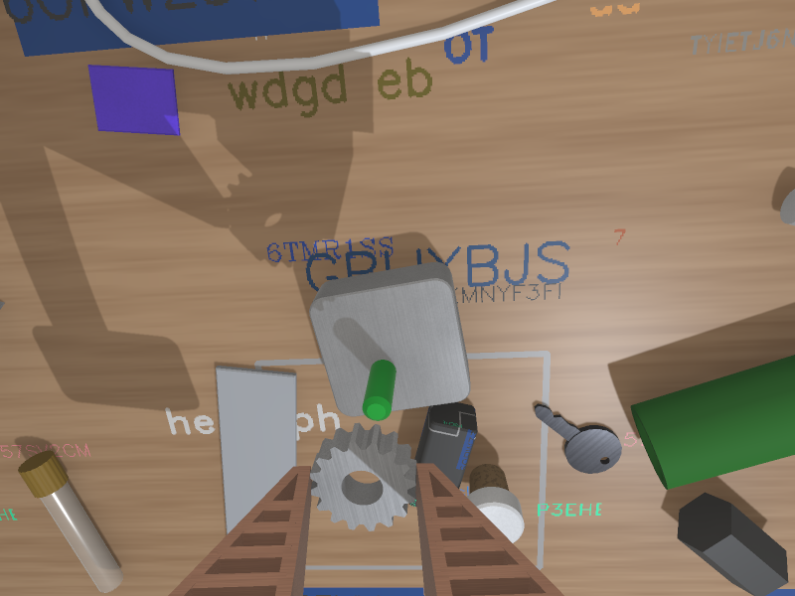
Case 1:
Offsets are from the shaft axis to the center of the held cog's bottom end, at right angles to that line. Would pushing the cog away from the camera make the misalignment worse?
No

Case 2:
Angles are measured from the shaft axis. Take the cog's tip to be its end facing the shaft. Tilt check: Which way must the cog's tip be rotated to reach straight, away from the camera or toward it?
The tip must be rotated 3.1° toward the camera.

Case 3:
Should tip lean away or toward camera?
toward

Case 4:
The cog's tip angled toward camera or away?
away
